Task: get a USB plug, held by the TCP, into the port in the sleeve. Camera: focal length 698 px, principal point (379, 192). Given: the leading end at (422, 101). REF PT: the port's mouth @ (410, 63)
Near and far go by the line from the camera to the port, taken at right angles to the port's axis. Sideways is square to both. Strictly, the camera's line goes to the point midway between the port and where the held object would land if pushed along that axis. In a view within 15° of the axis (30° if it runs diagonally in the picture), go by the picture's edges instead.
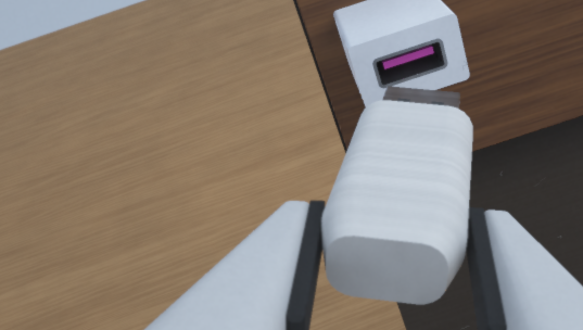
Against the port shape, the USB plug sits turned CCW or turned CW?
CW
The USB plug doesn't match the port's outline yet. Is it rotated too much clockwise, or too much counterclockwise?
It's rotated too much clockwise.
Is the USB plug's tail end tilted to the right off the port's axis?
no
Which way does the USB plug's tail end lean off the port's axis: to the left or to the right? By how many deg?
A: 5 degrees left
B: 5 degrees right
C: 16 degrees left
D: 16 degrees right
C
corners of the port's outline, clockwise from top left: (375, 62), (439, 41), (444, 65), (382, 85)
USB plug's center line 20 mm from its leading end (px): (410, 158)
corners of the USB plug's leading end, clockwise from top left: (386, 85), (460, 92), (458, 117), (385, 110)
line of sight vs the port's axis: 22 degrees
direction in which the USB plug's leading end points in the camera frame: [0.14, -0.51, 0.85]
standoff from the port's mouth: 17.3 mm
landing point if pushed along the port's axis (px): (402, 67)
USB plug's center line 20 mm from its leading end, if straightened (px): (453, 154)
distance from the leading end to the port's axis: 1.6 mm
